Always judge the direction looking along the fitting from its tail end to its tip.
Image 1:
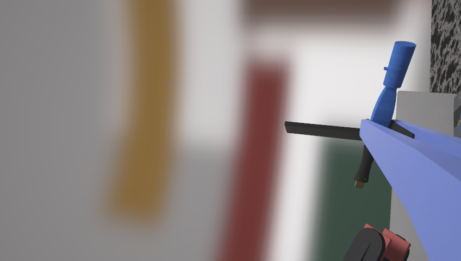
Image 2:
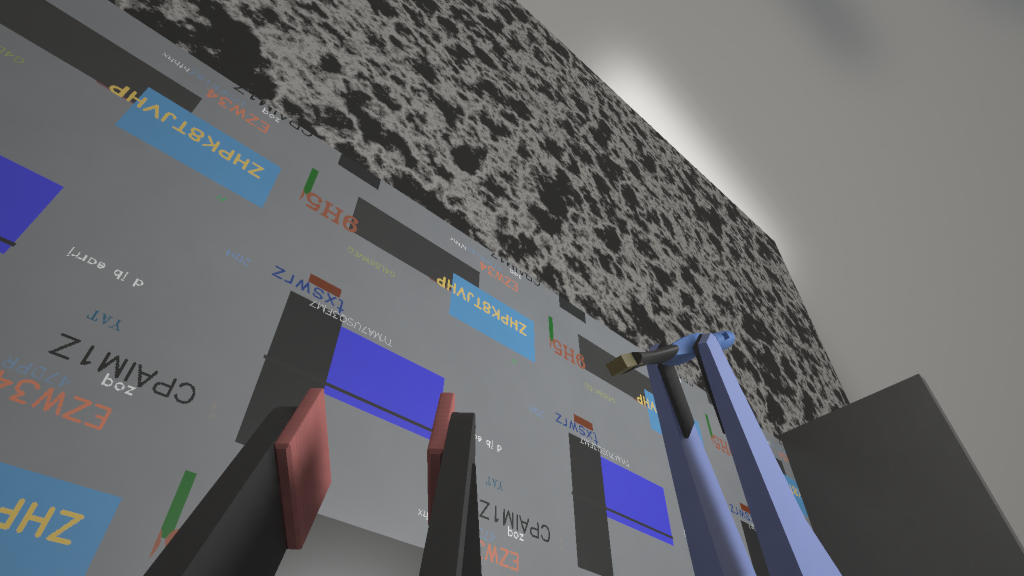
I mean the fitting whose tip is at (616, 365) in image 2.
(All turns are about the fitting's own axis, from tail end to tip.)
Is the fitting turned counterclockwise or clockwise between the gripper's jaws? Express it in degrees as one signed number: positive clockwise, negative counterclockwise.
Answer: +18

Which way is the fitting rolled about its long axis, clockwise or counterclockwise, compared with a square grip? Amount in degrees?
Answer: 18° clockwise
